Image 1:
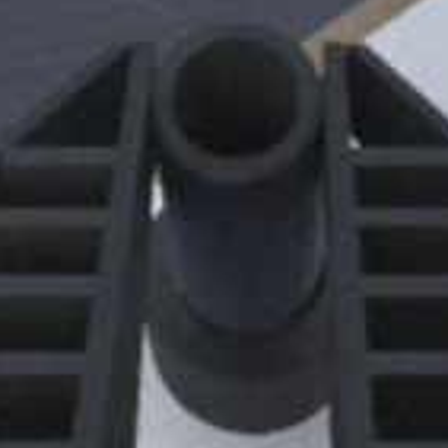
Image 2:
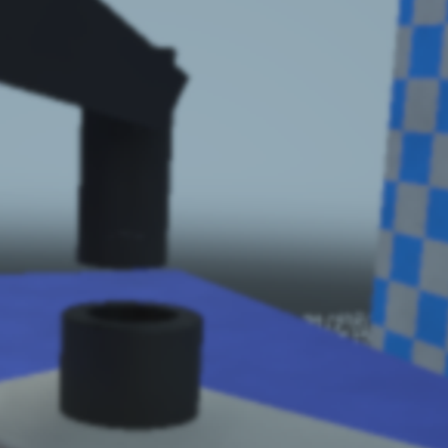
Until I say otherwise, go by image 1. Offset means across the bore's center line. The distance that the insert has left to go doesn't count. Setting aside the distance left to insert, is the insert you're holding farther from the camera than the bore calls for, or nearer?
Nearer
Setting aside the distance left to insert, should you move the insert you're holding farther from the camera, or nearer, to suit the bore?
Farther
